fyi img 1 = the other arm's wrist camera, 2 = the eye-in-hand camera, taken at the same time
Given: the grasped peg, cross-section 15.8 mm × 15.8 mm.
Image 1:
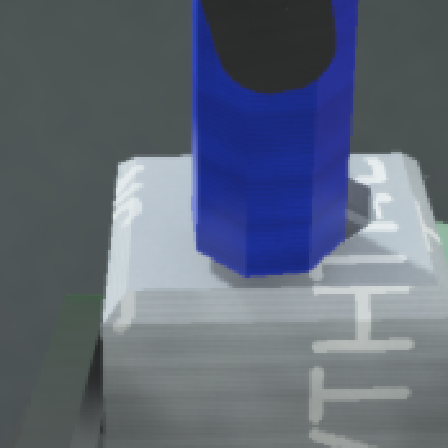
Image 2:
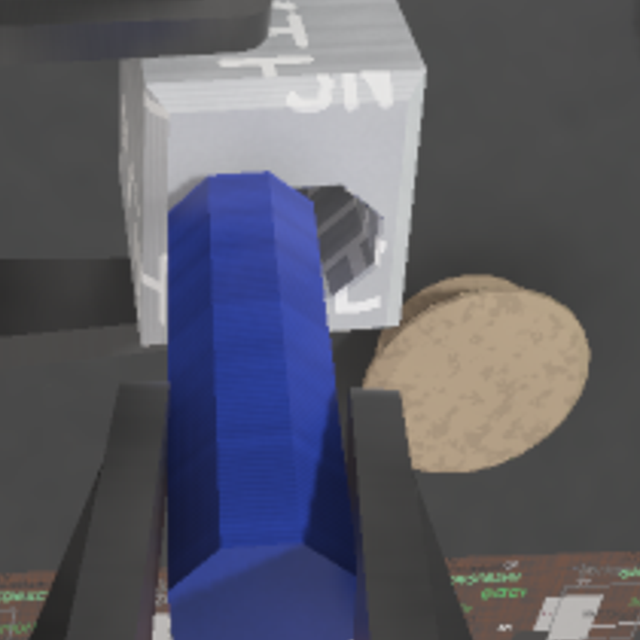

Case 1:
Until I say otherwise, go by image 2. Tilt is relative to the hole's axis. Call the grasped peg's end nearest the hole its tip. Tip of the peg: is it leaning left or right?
Right.

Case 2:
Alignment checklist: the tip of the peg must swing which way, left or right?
left

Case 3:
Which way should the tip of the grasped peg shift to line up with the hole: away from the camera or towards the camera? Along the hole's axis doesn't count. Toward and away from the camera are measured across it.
Away

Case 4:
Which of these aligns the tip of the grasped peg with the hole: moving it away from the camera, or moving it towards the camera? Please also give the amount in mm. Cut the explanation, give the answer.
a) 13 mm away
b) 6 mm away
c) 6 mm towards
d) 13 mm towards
b

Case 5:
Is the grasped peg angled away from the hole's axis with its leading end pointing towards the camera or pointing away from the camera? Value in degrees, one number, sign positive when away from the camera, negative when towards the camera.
1

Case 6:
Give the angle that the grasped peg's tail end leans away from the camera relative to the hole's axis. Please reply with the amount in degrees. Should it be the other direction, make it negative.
-1
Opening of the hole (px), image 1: [303, 200]
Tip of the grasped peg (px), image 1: [267, 225]
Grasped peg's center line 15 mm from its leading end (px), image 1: [270, 108]
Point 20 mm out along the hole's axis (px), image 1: [308, 41]
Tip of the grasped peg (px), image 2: [242, 231]
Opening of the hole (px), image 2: [307, 246]
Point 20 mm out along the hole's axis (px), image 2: [342, 376]
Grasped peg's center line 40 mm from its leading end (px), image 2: [260, 530]
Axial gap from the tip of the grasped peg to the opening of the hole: 2 mm
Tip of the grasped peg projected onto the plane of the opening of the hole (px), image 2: [239, 218]
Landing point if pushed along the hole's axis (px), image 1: [266, 241]

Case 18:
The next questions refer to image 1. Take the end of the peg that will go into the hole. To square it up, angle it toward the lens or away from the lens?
Toward the lens

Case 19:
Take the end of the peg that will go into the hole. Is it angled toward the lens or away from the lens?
Away from the lens

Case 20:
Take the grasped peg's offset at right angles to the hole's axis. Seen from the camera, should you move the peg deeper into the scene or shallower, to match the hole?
Deeper

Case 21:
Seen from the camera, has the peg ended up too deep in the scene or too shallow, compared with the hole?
Too shallow
